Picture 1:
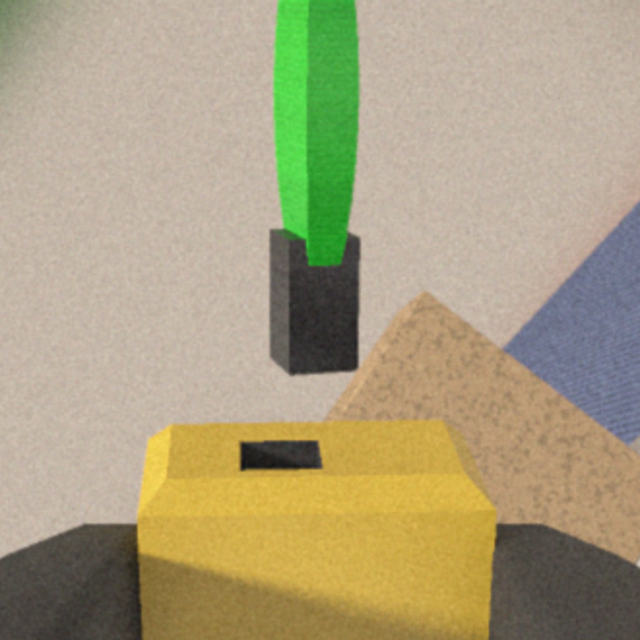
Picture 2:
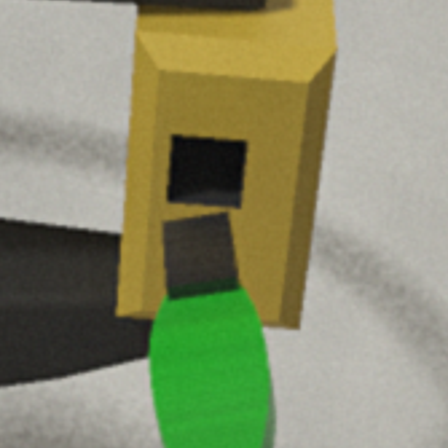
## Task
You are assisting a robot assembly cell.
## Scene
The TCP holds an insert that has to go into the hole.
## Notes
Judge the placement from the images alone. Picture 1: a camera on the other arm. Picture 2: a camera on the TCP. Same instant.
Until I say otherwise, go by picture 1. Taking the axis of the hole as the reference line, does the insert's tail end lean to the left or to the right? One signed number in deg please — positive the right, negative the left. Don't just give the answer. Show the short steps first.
Tip at (313, 365)
20 mm back along its center line: (314, 123)
If it were straight, that would be at (314, 125)
The difference has a component of 0.8 px to the right
At about 12.5 px/mm, that's 0.8 / 12.5 = 0.1 mm
Its tail end leans asin(0.1 / 20) = 0° that way
=> 0
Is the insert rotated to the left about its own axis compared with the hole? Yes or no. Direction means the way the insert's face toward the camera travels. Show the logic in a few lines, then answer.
Across its tip, its midline runs from (278, 367) to (347, 363)
Matched to the hole, that would run from (277, 365) to (348, 365)
So it's rolled about 13° to the right
=> No
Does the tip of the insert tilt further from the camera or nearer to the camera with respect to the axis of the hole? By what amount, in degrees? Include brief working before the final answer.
Tip at (313, 365)
20 mm back along its center line: (314, 123)
If it were straight, that would be at (314, 125)
The difference has a component of 2.3 px further from the camera
At about 1.85 px/mm, that's 2.3 / 1.85 = 1.2 mm
Its tail end leans asin(1.2 / 20) = 3° that way, so its tip points nearer to the camera
=> 3 deg nearer
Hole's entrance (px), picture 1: (280, 454)
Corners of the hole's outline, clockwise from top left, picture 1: (240, 441), (317, 440), (322, 468), (241, 470)
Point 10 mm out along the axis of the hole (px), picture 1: (279, 344)
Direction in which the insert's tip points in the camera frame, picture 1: [-0.01, 0.95, 0.32]
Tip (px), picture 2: (200, 243)
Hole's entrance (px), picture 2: (206, 172)
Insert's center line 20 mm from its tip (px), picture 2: (211, 370)
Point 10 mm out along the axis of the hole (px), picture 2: (204, 226)
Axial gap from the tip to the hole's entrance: 8.2 mm
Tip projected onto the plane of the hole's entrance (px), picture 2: (201, 199)
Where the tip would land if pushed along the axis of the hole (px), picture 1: (312, 455)
